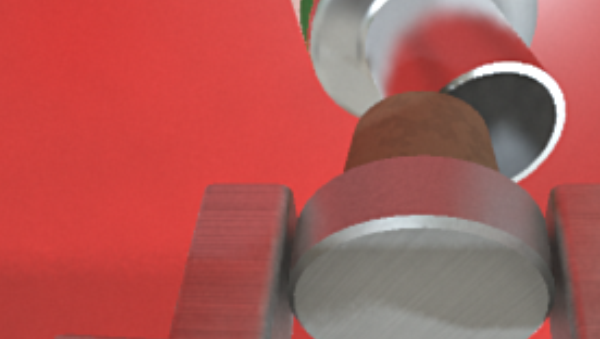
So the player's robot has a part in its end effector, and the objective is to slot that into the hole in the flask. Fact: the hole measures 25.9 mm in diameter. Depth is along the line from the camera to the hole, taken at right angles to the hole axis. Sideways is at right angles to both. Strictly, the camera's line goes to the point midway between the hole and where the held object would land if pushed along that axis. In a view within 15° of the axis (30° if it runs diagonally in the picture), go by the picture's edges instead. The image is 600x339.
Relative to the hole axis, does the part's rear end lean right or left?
Left
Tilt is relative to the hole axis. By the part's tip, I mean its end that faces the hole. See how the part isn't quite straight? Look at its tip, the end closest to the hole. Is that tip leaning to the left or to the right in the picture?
Right
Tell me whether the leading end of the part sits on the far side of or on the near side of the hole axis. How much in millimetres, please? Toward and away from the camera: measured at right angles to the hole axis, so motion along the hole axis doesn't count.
Near side, 10 mm
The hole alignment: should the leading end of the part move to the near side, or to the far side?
Far side
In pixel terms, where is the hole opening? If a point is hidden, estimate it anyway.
(488, 134)
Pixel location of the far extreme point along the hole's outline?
(510, 179)
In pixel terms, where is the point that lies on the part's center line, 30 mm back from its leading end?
(421, 300)
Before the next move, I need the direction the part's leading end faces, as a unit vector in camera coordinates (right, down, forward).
[0.00, -0.72, 0.69]
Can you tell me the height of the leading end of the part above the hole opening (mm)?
5 mm
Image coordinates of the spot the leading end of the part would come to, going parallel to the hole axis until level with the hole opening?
(412, 124)
